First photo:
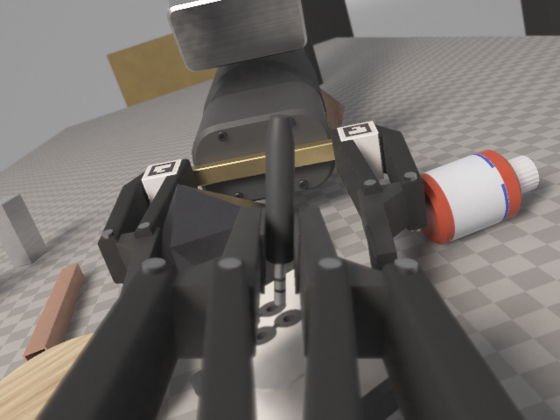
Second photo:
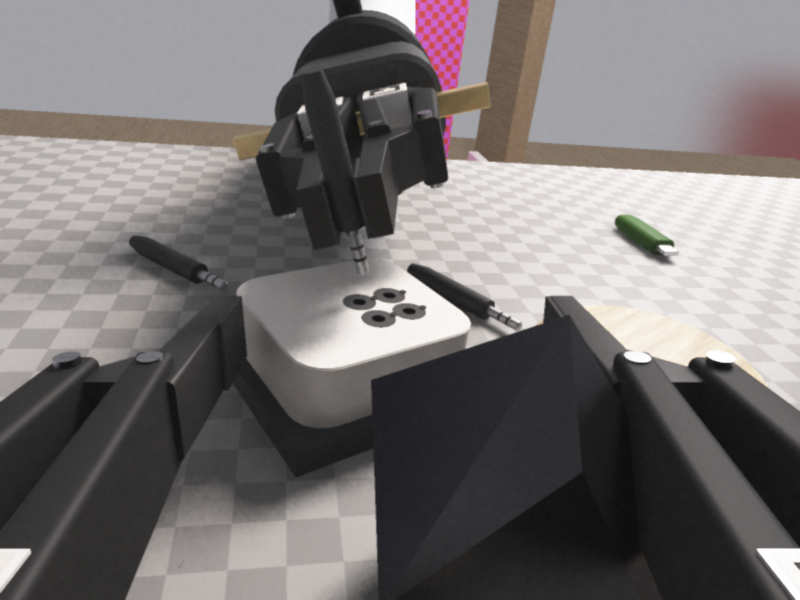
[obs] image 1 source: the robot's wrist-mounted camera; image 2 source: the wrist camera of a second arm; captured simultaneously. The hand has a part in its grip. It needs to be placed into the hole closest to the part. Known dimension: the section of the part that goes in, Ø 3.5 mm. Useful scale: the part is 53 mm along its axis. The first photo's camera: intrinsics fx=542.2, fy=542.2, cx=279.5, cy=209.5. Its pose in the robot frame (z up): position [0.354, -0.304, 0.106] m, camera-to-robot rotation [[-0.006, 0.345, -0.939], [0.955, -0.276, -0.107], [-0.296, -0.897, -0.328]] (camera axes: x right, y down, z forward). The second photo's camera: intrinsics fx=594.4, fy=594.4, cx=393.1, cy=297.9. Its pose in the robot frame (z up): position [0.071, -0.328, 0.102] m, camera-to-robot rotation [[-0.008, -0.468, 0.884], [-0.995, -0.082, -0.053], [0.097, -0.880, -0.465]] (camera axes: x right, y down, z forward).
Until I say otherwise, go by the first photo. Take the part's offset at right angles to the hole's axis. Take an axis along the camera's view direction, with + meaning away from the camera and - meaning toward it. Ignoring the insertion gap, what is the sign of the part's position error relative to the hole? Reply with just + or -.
-
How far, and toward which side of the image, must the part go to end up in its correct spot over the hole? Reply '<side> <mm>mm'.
right 1.0mm
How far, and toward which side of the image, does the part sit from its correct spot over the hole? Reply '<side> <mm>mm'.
left 1.0mm
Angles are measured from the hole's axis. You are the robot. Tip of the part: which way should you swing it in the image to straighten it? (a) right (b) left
a
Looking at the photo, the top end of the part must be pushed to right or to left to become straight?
left
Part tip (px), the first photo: (280, 303)
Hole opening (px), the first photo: (289, 318)
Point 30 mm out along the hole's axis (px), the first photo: (257, 228)
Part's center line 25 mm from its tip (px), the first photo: (280, 221)
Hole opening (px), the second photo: (359, 302)
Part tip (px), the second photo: (363, 273)
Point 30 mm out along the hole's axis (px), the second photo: (367, 197)
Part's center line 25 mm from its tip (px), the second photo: (341, 186)
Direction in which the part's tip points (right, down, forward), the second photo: [0.20, 0.86, 0.47]
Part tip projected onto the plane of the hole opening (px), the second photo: (361, 296)
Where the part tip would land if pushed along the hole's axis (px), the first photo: (287, 324)
